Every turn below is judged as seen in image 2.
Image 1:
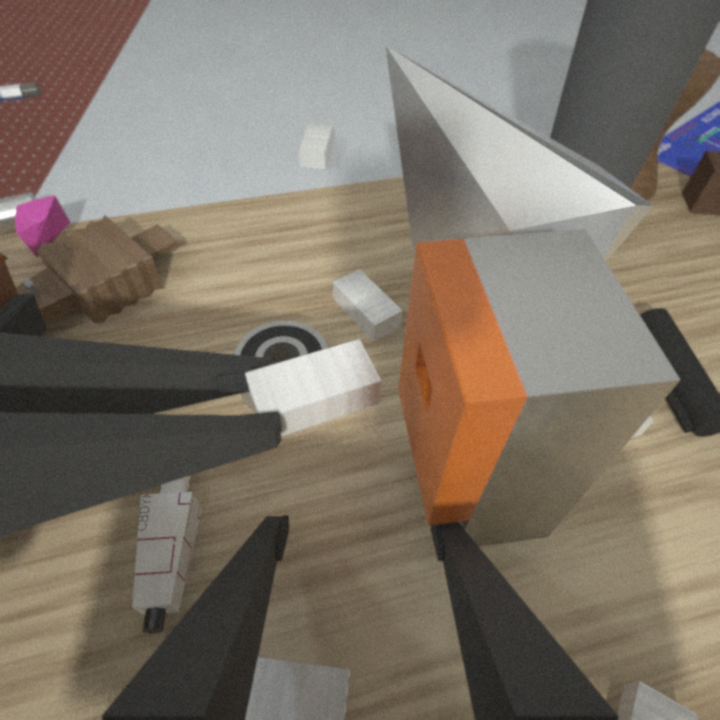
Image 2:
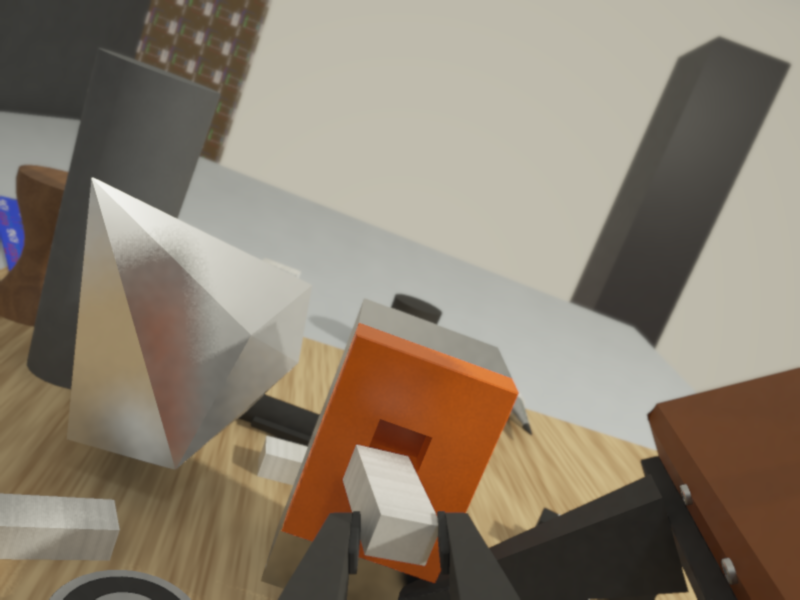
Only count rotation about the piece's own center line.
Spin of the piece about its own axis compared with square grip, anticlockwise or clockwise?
clockwise
